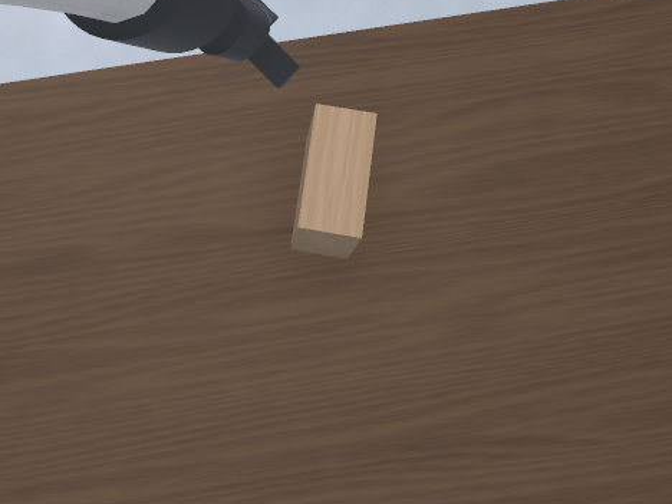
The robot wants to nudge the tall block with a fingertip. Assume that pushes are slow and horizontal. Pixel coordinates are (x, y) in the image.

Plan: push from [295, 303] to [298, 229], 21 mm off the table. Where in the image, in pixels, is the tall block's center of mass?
[332, 183]

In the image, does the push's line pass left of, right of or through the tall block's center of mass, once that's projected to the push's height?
Left of it

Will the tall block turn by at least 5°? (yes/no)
yes
